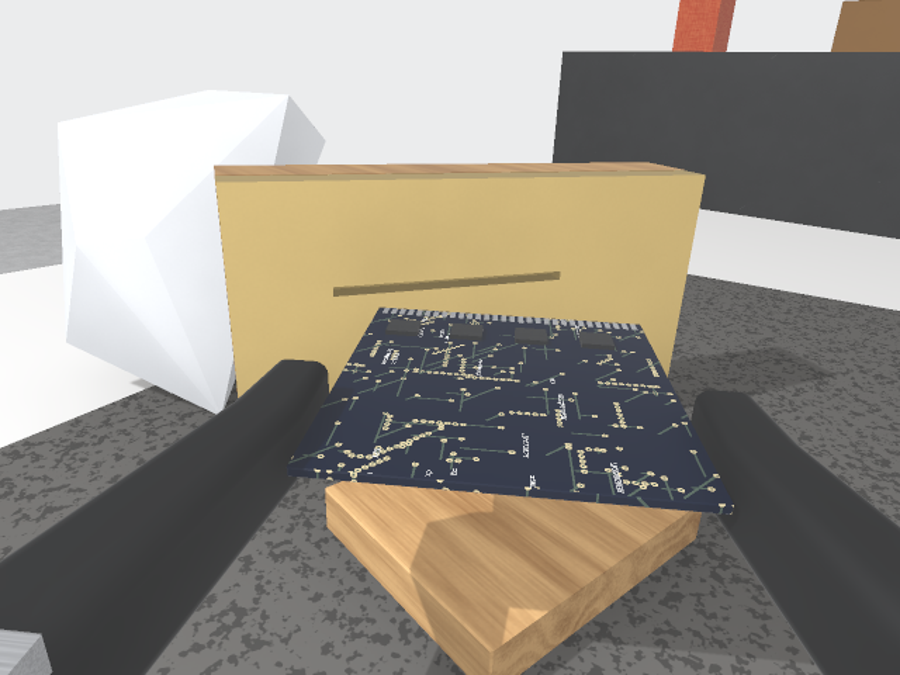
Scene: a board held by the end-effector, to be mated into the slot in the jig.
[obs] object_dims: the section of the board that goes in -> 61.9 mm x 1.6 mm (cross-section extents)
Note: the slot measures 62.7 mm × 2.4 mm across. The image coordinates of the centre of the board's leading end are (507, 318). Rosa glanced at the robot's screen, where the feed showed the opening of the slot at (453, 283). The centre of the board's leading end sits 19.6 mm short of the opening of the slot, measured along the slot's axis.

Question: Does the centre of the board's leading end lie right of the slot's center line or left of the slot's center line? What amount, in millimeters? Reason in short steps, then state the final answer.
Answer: Leading end at (507, 318), slot at (453, 283)
Gap along the axis ≈ 19.6 mm
Pushed straight in, it lands at (476, 293)
Its miss has a component of 23.5 px right
Scale that way ≈ 3.57 px/mm
Offset = 23.5 / 3.57 = 6.6 mm
=> right, 6.6 mm
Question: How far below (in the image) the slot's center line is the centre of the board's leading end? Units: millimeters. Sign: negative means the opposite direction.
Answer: 3.5
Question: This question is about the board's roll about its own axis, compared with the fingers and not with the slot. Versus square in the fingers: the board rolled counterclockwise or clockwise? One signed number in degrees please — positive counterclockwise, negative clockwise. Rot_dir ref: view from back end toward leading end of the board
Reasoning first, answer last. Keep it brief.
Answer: Across its leading end, its midline runs from (383, 310) to (634, 327)
Square in the fingers, that would run from (383, 310) to (634, 327)
So it's rolled about 0°
=> 0
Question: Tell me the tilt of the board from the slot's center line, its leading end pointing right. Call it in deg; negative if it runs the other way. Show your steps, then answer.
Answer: Leading end at (507, 318)
50 mm back along its center line: (505, 425)
If it were straight, that would be at (630, 420)
The difference has a component of 113.4 px left
At about 5.39 px/mm, that's 113.4 / 5.39 = 21.0 mm
Its back end leans asin(21.0 / 50) = 25° that way, so its leading end points right
=> 25
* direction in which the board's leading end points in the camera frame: [0.09, -0.38, 0.92]
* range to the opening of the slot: 16.3 cm
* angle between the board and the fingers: 0 deg
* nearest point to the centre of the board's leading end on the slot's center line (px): (482, 307)
